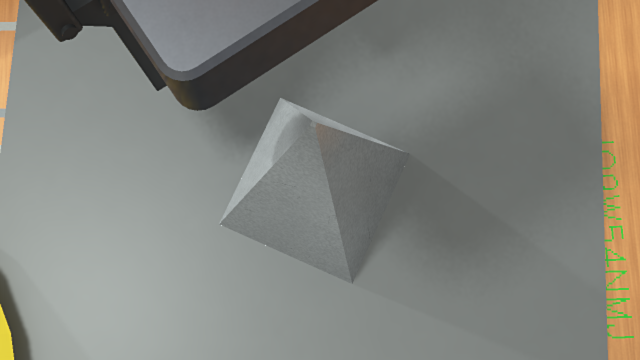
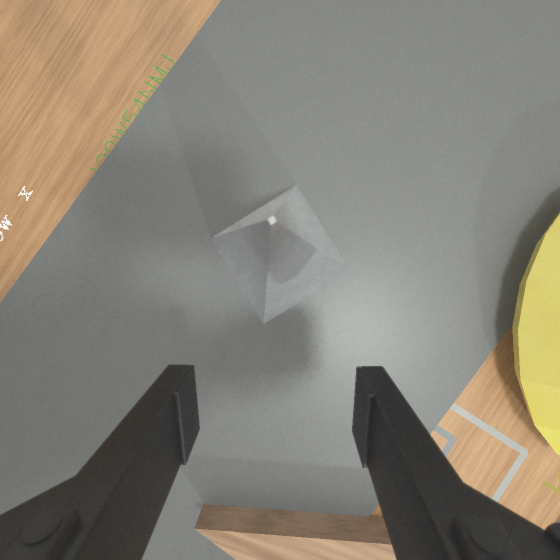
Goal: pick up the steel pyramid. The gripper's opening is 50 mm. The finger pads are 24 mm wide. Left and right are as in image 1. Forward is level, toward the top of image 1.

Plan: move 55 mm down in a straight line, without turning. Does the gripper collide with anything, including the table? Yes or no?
No
